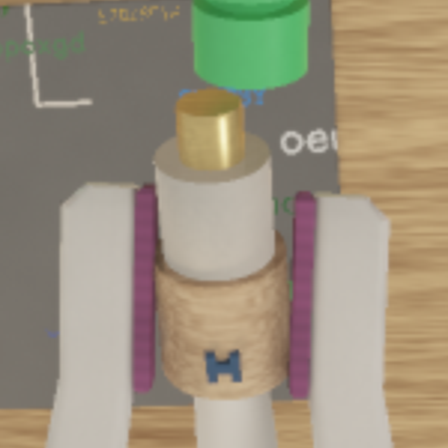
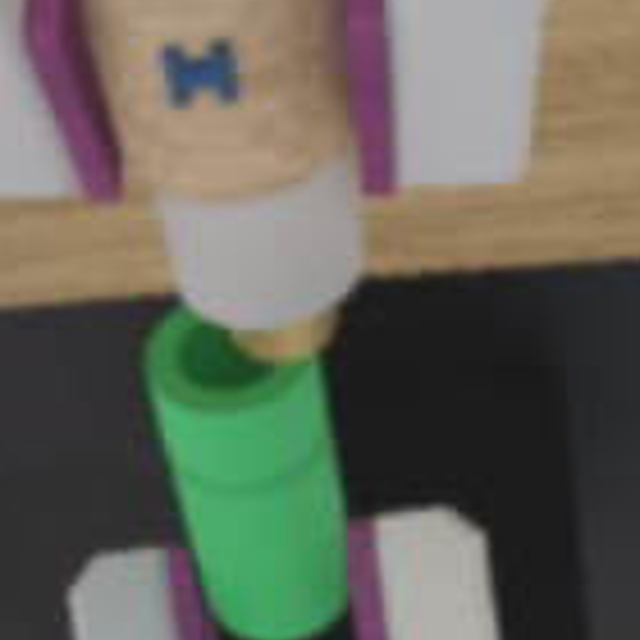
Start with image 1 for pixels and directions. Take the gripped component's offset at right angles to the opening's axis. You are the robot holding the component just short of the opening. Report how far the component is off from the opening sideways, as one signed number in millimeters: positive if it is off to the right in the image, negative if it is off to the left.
-4 mm
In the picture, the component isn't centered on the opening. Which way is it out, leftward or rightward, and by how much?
Leftward, 4 mm
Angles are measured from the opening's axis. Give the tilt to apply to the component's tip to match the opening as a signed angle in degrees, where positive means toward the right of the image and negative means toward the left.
+2°
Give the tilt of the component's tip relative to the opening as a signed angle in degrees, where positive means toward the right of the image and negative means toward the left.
-2°
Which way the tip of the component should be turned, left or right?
It should be turned to the right.
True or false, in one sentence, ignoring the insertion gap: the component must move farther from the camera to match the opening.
True, it must move farther from the camera.
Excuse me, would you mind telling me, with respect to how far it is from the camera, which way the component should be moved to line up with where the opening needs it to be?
Farther from the camera
